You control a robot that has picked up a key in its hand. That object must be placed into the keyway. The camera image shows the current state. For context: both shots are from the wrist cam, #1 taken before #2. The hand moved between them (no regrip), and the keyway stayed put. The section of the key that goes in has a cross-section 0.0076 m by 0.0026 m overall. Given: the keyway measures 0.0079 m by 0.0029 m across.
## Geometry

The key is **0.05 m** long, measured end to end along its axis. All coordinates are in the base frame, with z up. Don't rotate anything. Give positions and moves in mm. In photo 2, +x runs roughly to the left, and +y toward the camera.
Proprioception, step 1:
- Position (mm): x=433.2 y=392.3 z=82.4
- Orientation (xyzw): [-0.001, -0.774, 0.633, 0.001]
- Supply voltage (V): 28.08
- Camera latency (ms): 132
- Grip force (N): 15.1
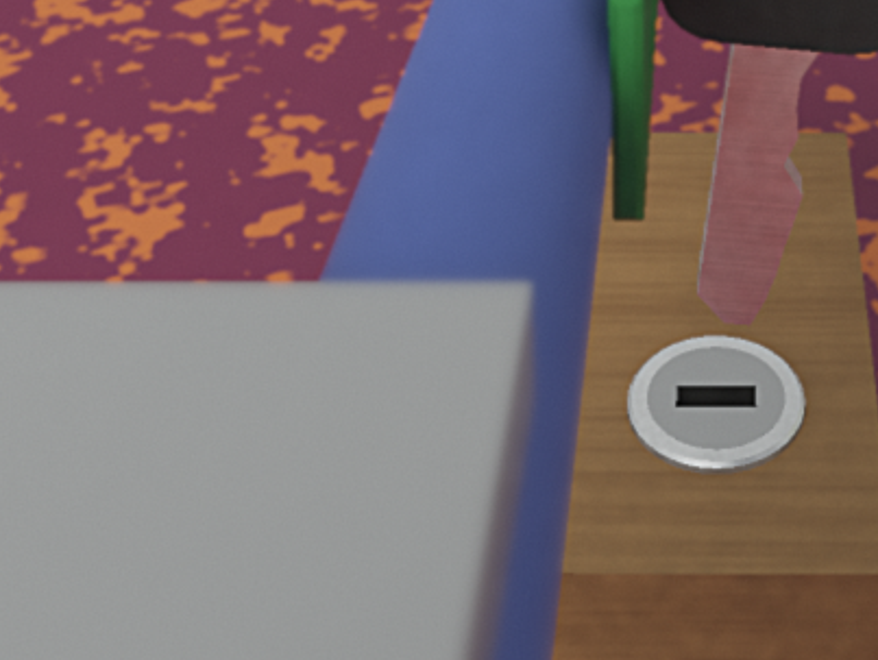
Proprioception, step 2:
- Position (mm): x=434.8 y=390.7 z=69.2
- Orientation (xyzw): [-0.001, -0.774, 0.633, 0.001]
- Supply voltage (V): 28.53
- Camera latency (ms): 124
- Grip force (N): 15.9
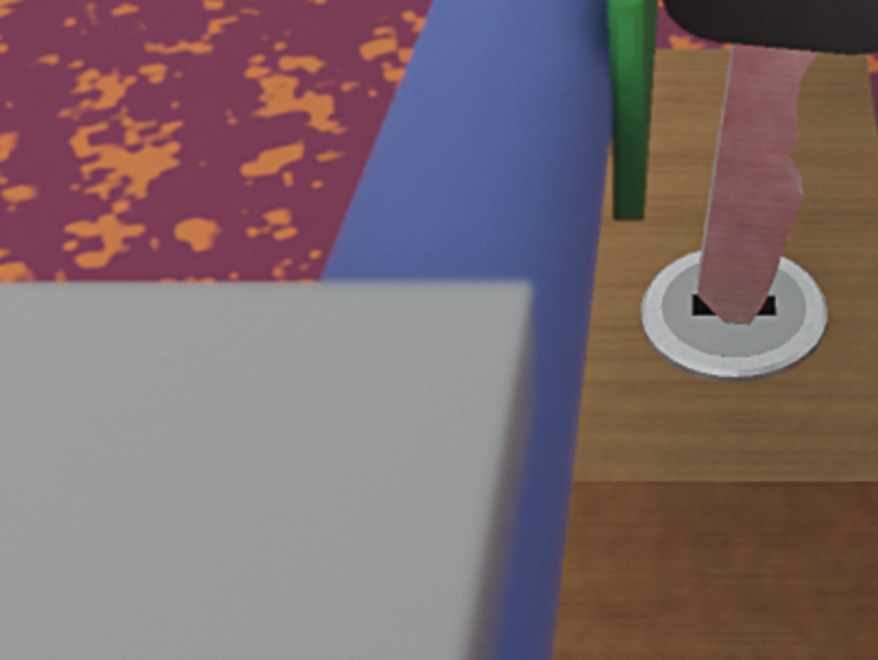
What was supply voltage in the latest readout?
28.53 V

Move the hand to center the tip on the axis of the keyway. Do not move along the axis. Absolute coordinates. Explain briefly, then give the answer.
Now at x=434.8 y=390.7 z=69.2
Move by x=0.0 y=-8.7 z=0.0
x: 434.8 + 0.0 = 434.8
y: 390.7 - 8.7 = 382.0
z: 69.2 + 0.0 = 69.2
Answer: x=434.8 y=382.0 z=69.2

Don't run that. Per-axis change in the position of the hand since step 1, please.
x=1.6 y=-1.6 z=-13.2
